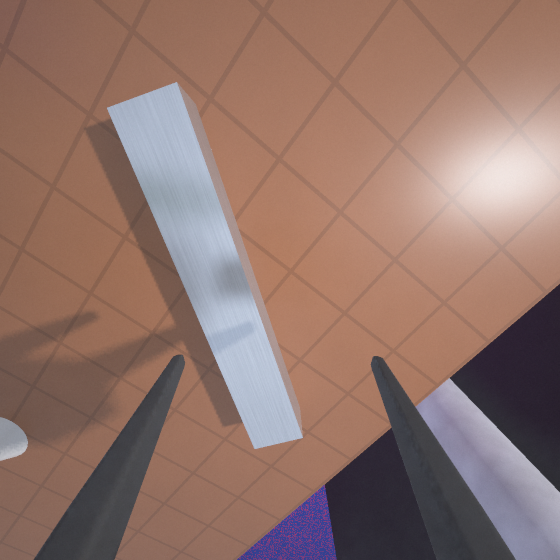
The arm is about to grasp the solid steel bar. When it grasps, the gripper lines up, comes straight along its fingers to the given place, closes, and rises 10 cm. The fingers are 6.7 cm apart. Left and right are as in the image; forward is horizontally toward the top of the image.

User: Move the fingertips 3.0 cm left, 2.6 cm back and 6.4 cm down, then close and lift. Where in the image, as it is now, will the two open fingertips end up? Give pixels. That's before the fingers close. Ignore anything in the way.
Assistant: (176, 334) and (283, 335)

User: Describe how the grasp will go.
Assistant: It swings in the fingers, since they grip too far from its center of mass.

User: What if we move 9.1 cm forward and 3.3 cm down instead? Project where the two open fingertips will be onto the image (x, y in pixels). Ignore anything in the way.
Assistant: (189, 99) and (366, 101)

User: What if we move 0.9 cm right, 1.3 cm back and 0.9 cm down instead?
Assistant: (219, 373) and (383, 374)

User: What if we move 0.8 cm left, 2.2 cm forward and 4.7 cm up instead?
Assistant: (7, 415) and (442, 418)

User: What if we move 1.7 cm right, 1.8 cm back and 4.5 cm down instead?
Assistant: (247, 338) and (369, 339)

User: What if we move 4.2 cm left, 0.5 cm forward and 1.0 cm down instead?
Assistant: (82, 333) and (255, 335)

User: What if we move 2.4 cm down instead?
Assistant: (203, 328) and (353, 329)

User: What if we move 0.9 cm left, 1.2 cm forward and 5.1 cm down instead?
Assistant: (199, 283) and (324, 284)
